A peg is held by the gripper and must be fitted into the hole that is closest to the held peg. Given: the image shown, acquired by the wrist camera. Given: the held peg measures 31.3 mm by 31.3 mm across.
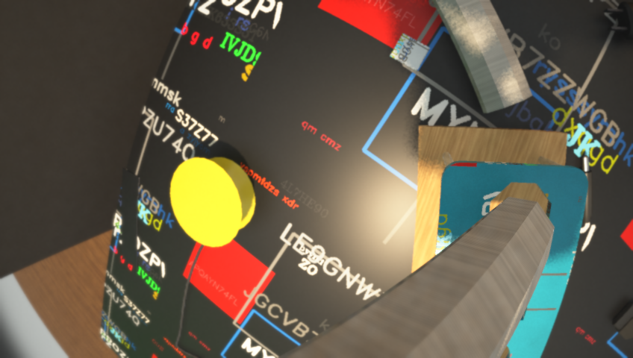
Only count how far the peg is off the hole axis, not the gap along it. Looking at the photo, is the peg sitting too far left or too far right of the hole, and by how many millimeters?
Too far left, 5 mm
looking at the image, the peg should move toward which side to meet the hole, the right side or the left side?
the right side
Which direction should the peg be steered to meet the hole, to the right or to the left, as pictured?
It should be steered to the right.
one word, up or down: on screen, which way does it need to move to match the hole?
up
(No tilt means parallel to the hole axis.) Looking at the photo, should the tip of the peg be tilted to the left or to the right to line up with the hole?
To the left.
